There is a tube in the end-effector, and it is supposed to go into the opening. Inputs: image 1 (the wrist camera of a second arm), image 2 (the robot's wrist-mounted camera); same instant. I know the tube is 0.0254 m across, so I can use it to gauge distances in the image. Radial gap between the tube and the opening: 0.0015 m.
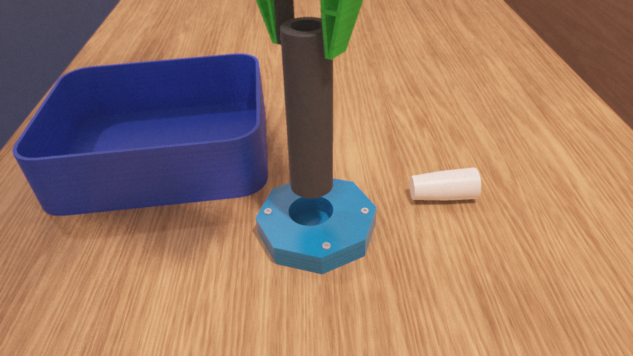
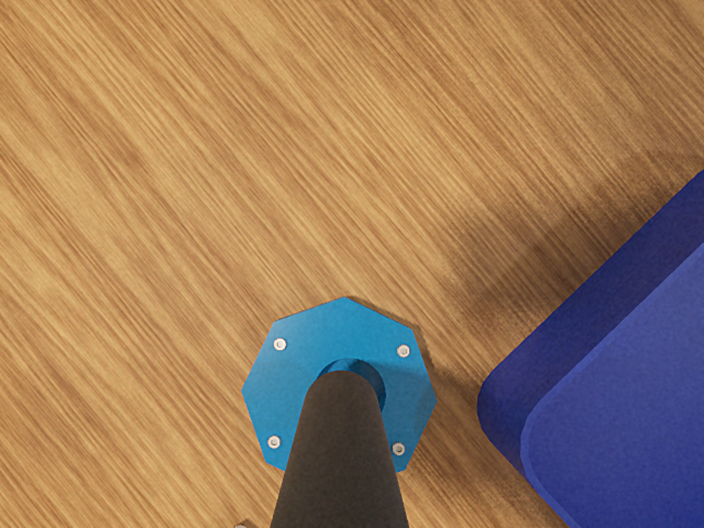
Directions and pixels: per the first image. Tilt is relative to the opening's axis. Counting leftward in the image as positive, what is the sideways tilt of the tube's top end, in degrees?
-2°

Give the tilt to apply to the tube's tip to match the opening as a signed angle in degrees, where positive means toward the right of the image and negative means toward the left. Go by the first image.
+2°

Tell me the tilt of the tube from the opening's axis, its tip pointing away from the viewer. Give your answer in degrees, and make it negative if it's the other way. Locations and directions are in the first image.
-1

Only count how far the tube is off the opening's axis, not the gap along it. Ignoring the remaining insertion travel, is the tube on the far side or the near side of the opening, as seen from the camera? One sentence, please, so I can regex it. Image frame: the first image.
It is on the near side.

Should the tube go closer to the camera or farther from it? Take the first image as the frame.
Farther

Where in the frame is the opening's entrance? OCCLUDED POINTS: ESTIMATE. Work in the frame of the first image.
(310, 210)

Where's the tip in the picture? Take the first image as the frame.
(311, 184)

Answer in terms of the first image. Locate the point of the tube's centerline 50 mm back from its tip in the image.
(309, 110)

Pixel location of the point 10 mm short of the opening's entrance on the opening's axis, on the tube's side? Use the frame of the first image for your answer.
(309, 198)

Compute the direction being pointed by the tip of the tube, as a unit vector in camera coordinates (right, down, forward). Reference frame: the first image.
[0.02, 0.80, 0.60]

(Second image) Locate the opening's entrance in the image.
(349, 394)

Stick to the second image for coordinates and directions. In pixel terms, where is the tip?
(340, 407)

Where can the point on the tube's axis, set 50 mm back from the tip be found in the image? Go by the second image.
(340, 474)

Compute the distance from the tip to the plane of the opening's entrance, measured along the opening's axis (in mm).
23 mm

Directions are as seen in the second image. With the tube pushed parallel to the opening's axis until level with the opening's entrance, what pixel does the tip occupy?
(340, 391)

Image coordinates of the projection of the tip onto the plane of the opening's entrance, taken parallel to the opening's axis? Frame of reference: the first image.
(313, 213)

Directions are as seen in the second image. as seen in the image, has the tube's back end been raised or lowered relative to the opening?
it's been lowered.
